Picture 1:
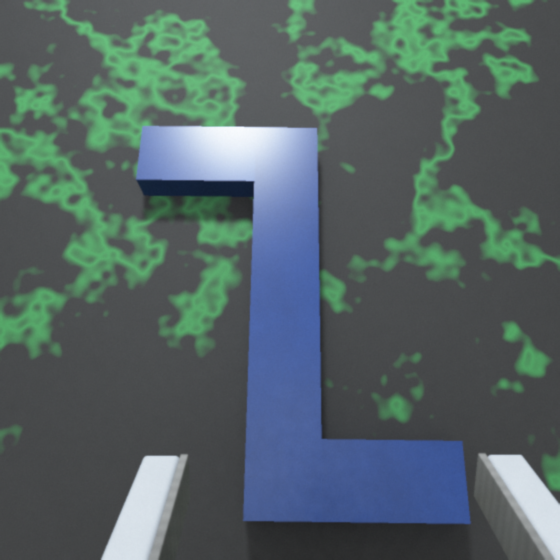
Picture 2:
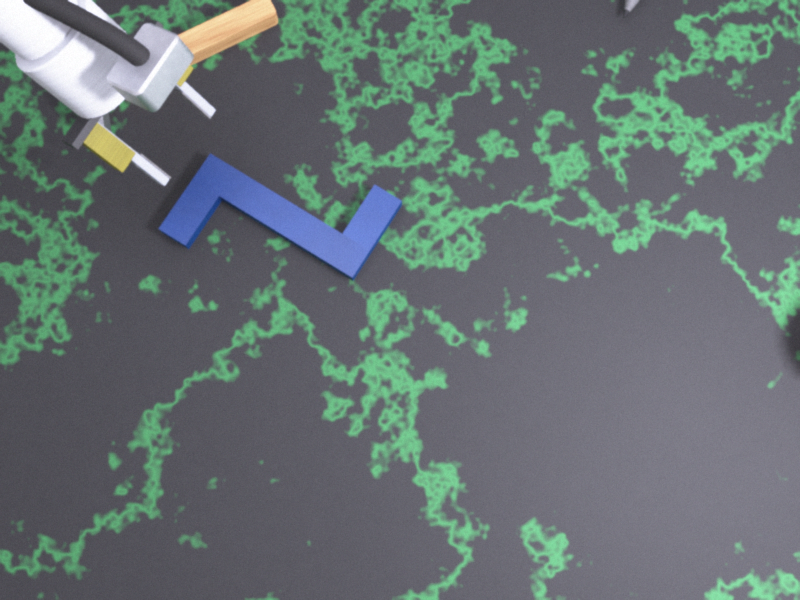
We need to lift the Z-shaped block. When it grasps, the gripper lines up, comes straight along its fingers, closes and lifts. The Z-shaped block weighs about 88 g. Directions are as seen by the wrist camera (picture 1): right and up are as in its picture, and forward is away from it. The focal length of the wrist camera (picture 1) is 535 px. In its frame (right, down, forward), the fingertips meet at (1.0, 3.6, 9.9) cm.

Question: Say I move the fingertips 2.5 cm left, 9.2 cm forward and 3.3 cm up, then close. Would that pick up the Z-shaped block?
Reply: No
